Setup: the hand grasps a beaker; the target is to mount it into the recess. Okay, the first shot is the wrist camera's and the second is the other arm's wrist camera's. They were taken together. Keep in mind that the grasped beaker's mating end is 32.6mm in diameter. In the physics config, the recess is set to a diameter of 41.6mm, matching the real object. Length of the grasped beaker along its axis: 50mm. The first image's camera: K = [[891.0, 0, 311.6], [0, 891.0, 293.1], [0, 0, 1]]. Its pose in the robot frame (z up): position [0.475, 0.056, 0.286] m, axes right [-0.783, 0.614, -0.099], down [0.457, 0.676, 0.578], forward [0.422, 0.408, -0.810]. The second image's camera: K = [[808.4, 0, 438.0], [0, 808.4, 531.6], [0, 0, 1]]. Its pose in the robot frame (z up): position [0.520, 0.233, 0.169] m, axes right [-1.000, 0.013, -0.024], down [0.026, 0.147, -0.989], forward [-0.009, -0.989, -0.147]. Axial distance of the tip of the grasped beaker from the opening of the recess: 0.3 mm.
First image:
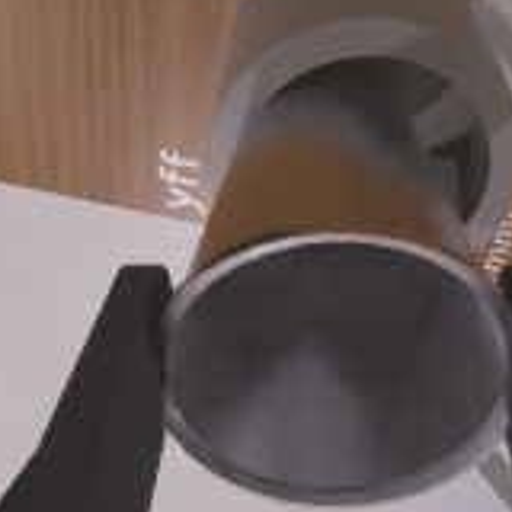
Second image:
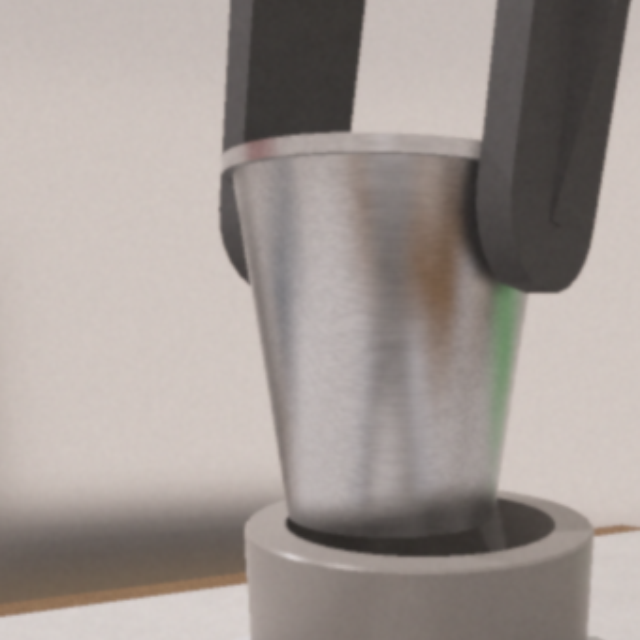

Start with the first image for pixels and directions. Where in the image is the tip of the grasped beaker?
(330, 173)
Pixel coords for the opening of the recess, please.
(365, 173)
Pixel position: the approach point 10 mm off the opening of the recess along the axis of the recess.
(368, 206)
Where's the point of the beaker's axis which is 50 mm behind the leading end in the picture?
(336, 388)
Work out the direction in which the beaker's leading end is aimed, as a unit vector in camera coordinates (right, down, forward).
[0.00, -0.63, 0.77]
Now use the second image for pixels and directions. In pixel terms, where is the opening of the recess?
(420, 518)
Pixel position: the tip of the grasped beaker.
(391, 510)
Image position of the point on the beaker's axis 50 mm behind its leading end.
(391, 172)
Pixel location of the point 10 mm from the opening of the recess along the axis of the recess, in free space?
(421, 454)
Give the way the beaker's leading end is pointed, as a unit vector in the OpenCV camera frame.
[-0.01, 0.97, 0.26]
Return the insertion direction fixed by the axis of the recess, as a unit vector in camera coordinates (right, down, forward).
[-0.01, 0.97, 0.26]
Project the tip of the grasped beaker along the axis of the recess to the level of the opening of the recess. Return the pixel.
(391, 512)
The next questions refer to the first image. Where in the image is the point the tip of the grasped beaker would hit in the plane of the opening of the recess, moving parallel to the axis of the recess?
(330, 172)
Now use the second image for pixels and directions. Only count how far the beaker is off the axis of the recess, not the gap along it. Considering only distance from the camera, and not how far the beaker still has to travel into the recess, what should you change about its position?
Move it closer to the camera
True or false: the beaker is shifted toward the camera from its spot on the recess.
False
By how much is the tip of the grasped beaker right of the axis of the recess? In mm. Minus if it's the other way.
-5
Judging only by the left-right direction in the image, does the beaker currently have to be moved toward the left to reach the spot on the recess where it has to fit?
No
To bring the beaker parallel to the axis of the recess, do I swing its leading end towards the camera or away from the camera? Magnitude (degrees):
0°
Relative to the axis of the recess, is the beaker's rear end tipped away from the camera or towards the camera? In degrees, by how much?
0°
